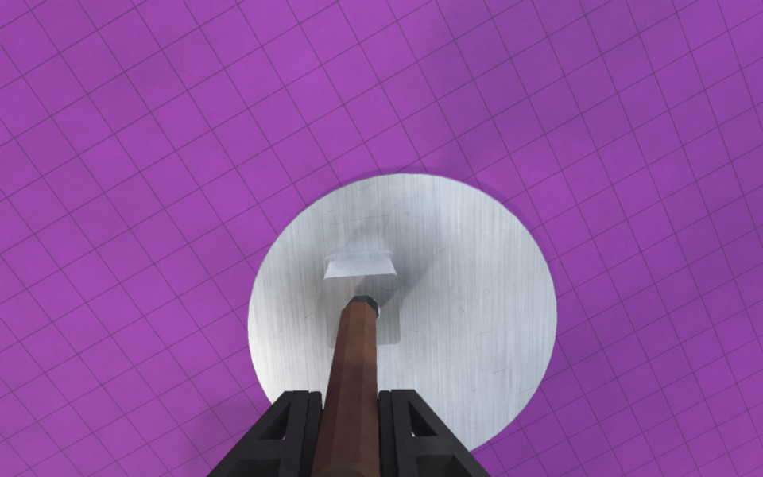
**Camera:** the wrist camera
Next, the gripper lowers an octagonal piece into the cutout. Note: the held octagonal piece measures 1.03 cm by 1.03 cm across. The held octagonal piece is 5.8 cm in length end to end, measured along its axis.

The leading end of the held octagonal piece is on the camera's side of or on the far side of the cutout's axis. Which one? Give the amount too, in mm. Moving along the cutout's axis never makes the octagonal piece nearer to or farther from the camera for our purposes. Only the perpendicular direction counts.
0.3 mm to the camera's side
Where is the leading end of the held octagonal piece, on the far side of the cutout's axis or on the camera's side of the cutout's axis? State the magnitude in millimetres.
0.3 mm to the camera's side
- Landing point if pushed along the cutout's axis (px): [358, 310]
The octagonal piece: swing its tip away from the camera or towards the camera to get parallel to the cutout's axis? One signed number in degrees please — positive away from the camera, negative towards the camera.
5
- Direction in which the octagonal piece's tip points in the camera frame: [-0.01, -0.25, 0.97]
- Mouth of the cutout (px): [362, 311]
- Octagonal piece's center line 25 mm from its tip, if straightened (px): [358, 355]
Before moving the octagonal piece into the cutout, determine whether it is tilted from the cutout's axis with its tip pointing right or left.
Right
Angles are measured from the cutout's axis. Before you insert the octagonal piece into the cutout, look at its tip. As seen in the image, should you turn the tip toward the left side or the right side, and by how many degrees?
The left side, 2 degrees
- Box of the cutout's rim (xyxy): [345, 295, 378, 327]
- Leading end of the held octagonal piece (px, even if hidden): [358, 316]
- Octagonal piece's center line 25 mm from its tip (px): [354, 364]
